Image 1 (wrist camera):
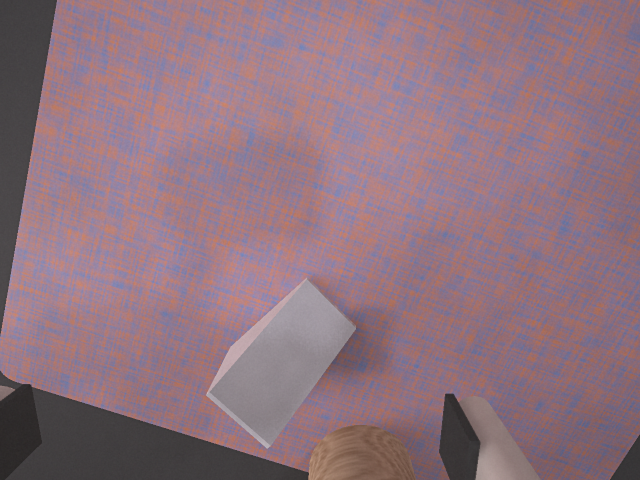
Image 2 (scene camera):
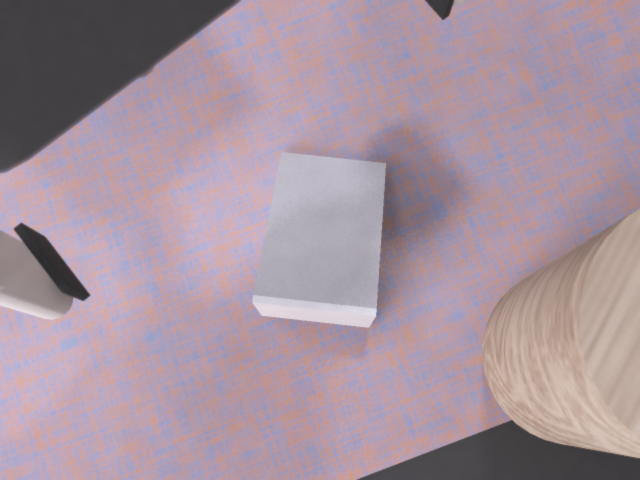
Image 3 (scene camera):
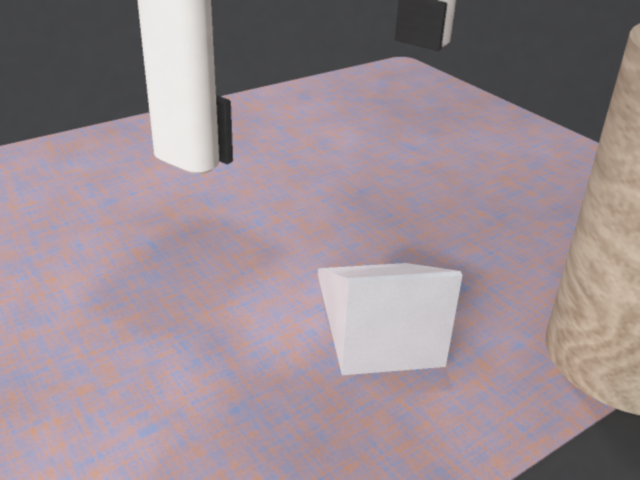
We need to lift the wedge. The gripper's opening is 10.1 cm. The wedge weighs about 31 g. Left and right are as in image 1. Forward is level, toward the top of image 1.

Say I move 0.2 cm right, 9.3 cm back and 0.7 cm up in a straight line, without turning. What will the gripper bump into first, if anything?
The cylinder
